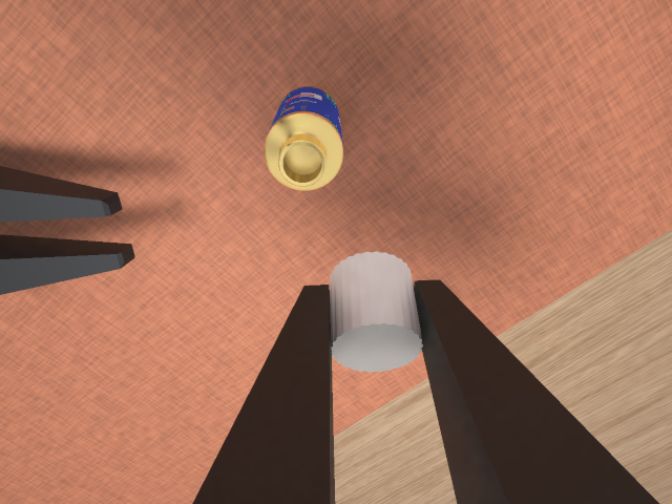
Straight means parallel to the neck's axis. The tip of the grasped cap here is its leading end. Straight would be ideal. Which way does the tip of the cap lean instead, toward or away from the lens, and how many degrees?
Toward the lens, 19°
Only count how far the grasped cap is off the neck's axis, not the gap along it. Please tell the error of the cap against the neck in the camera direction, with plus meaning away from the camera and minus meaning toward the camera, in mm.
+17.6 mm
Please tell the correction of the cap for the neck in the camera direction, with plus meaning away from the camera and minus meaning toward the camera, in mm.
-17.6 mm
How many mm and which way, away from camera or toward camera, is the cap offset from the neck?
17.6 mm away from the camera.
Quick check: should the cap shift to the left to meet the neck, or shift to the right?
It should shift to the left.
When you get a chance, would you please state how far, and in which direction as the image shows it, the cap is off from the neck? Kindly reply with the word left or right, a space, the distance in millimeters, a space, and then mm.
right 21.5 mm
